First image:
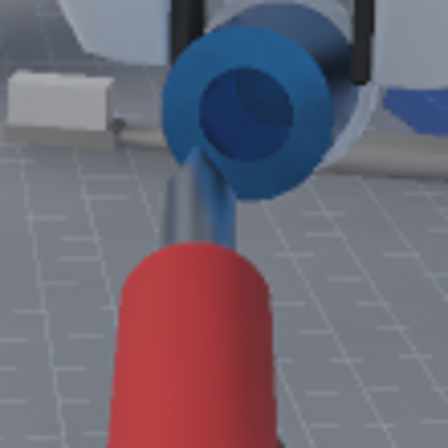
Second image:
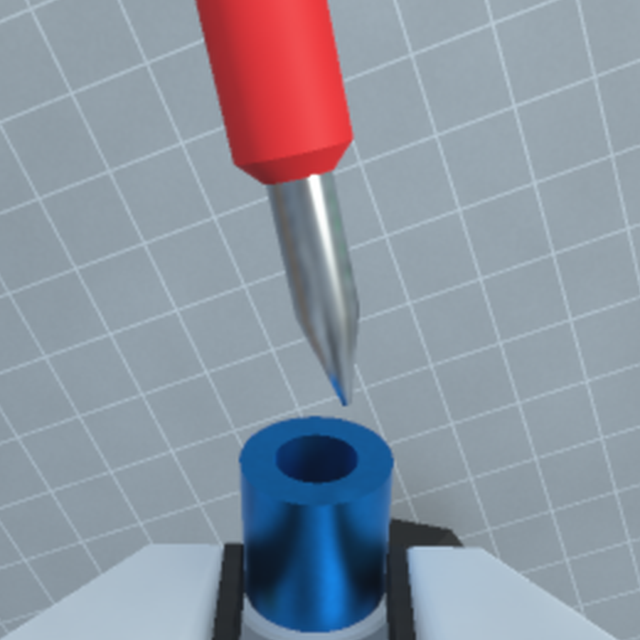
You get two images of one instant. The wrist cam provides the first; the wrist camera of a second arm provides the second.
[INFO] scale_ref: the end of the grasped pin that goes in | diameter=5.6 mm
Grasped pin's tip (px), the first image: (198, 150)
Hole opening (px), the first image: (245, 115)
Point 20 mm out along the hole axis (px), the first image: (186, 172)
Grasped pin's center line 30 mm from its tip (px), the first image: (194, 380)
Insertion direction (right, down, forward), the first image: [0.20, -0.31, 0.93]
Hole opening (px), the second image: (316, 458)
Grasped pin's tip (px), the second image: (347, 404)
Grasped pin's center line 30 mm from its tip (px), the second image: (270, 43)
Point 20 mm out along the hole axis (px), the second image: (319, 247)
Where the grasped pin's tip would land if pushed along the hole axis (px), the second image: (345, 444)
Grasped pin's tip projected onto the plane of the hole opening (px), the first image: (211, 139)
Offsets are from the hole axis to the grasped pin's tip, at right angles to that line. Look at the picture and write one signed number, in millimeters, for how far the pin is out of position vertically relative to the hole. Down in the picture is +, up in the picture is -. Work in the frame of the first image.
+2 mm
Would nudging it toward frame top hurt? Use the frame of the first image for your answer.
No
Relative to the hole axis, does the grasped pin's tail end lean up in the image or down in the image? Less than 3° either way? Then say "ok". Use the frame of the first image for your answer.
Down
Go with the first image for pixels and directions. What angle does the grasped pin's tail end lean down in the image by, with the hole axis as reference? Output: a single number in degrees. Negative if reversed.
15
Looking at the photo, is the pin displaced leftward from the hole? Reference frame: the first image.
Yes
